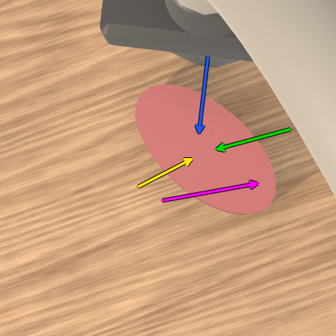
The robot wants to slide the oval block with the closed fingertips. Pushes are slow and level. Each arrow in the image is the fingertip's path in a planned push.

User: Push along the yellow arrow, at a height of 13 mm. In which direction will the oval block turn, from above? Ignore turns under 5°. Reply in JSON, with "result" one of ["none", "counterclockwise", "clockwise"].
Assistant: {"result": "none"}

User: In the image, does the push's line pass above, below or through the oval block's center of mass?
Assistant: Through it

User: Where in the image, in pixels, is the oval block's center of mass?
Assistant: [205, 151]

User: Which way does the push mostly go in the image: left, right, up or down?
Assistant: right
